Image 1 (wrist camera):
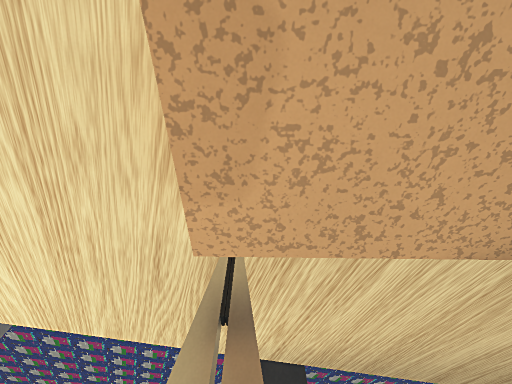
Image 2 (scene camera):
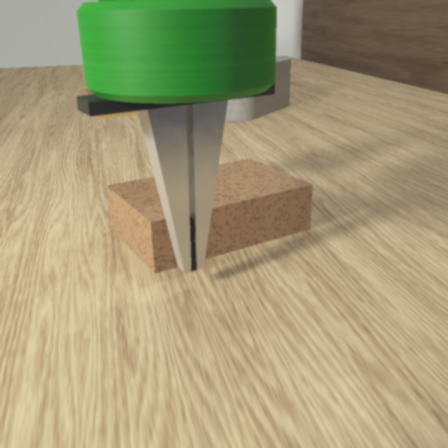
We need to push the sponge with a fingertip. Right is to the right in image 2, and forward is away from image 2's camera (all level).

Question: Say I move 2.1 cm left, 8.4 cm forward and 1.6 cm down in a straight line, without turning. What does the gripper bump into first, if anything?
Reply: The sponge
